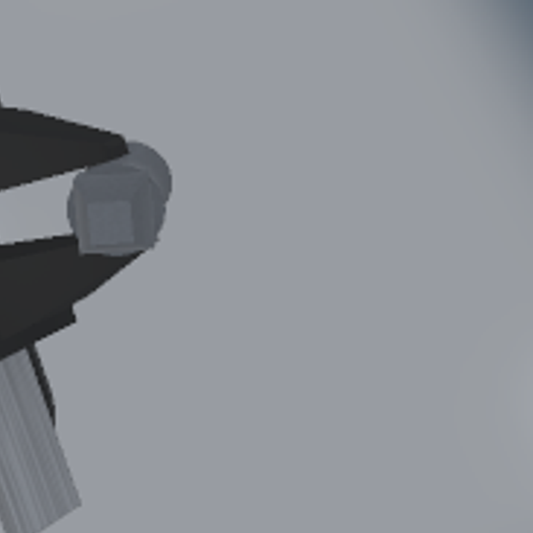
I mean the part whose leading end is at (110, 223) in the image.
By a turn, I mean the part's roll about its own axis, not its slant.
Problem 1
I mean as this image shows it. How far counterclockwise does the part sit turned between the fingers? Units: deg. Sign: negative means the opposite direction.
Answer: -14
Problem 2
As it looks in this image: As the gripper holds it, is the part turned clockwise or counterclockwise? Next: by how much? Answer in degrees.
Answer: clockwise, 14°
